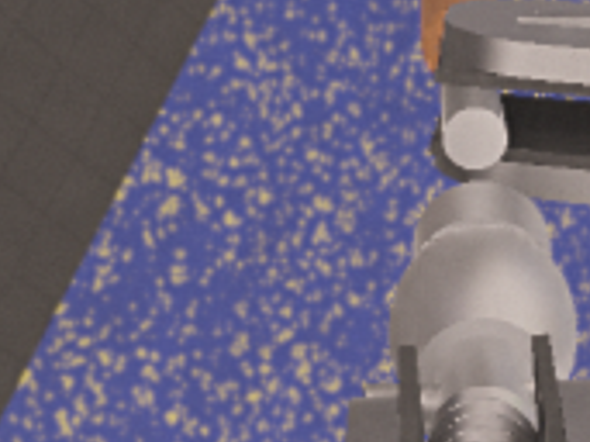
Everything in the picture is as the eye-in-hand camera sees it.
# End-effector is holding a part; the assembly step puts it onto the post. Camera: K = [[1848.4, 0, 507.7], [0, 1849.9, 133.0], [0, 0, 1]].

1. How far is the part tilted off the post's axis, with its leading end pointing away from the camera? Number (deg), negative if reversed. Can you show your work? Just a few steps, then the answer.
If it were straight, the part would be seen about 20° from end-on
It's seen about 23° from end-on
Its tail end leans 23 - 20 = 3° farther from the camera, so its leading end points closer to the camera
Answer: -3

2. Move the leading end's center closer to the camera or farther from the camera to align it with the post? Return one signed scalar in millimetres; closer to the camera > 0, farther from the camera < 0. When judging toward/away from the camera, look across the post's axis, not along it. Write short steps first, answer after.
Leading end at [481, 243], post at [475, 138]
Gap along the axis ≈ 0.5 mm
Pushed straight on, it lands at [481, 242]
Its miss has a component of 103.3 px farther from the camera
Scale that way ≈ 9.16 px/mm
Offset = 103.3 / 9.16 = 11.3 mm
Answer: 11.3

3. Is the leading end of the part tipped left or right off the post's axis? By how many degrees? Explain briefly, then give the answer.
Leading end at [481, 243]
30 mm back along its center line: [483, 376]
If it were straight, that would be at [494, 360]
The difference has a component of 12.7 px left
At about 11.27 px/mm, that's 12.7 / 11.27 = 1.1 mm
Its tail end leans asin(1.1 / 30) = 2° that way, so its leading end points right
Answer: 2 deg right
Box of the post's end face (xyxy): [443, 108, 506, 169]
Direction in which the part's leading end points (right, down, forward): [-0.02, -0.34, 0.94]
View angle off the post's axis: 17 deg
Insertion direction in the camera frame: [-0.05, -0.29, 0.96]
